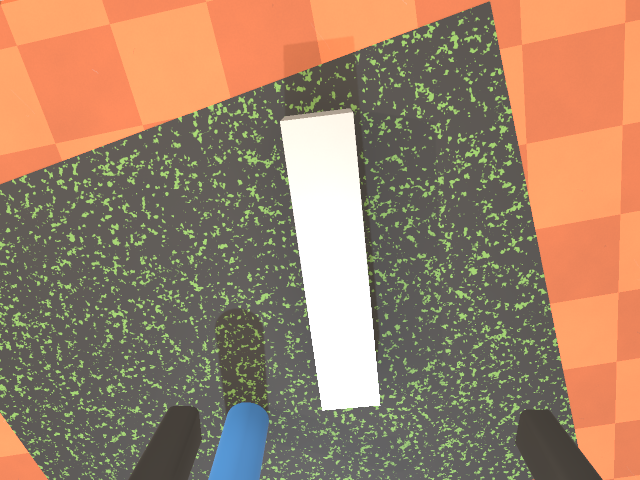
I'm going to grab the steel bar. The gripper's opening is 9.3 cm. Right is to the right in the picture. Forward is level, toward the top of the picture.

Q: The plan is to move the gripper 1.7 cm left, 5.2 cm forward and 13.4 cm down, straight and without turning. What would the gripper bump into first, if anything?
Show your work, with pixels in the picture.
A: Path of the gripper's tip: [358, 426] to [311, 165]
Height above the table: 14.6 cm to 1.2 cm
Nothing is in the way.
Answer: Nothing

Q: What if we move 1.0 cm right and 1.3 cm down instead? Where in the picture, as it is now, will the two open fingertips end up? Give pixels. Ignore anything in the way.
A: [243, 394] and [534, 397]

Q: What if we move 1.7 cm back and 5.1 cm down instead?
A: [236, 369] and [462, 371]

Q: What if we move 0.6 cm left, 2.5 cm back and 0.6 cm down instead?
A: [194, 473] and [480, 476]

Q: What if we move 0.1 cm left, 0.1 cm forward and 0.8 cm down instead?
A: [202, 403] and [504, 406]

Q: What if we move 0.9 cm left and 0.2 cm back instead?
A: [171, 429] and [486, 432]

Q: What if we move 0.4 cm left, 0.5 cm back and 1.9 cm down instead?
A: [203, 395] and [479, 397]

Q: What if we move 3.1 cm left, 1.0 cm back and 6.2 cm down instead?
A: [169, 339] and [384, 341]

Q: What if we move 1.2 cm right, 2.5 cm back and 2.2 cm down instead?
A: [257, 436] and [517, 439]
